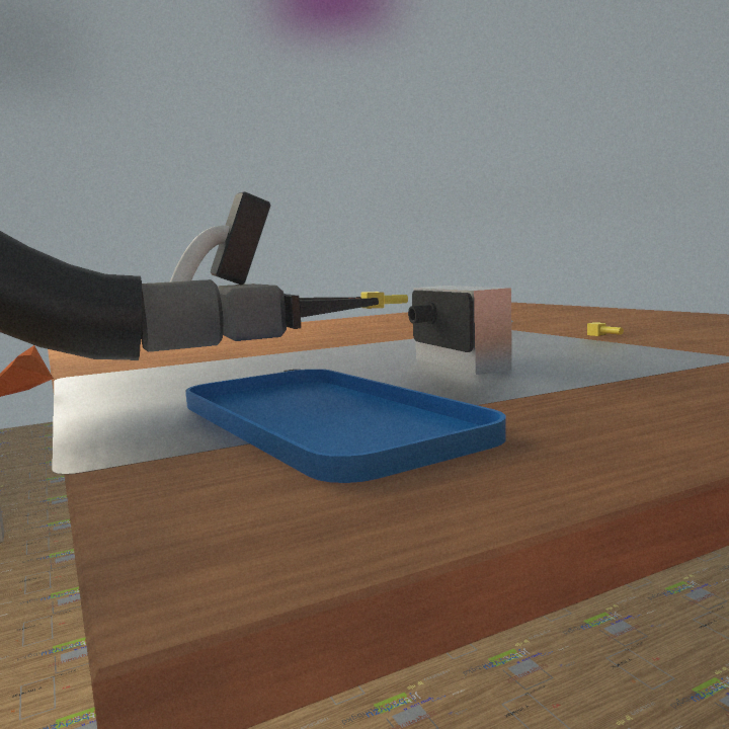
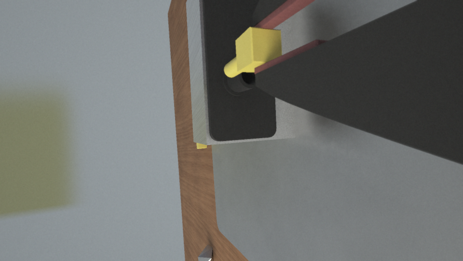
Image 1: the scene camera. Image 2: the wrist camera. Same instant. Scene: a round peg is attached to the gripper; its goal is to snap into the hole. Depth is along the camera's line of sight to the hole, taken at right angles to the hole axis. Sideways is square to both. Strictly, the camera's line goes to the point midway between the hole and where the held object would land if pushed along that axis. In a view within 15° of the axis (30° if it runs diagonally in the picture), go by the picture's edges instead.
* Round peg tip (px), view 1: (406, 298)
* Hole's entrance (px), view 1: (412, 314)
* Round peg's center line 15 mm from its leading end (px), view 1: (390, 299)
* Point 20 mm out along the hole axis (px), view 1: (390, 316)
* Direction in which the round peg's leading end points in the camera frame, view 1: [0.92, -0.07, 0.39]
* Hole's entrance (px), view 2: (250, 74)
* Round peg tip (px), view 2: (230, 70)
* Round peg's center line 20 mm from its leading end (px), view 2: (246, 59)
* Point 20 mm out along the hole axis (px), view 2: (269, 66)
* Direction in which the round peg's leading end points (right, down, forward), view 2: [-0.35, 0.00, 0.94]
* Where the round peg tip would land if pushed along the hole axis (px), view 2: (227, 72)
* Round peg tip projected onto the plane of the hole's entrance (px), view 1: (411, 298)
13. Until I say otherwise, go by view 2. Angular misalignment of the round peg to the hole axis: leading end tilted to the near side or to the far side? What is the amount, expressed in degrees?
1° to the far side
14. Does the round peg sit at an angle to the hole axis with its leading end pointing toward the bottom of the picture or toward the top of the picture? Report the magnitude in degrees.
2° down
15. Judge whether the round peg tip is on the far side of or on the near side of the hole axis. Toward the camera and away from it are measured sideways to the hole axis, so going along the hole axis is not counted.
Near side
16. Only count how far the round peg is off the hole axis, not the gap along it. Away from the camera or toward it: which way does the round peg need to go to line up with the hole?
away
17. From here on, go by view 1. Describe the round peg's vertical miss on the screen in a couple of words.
Too far up
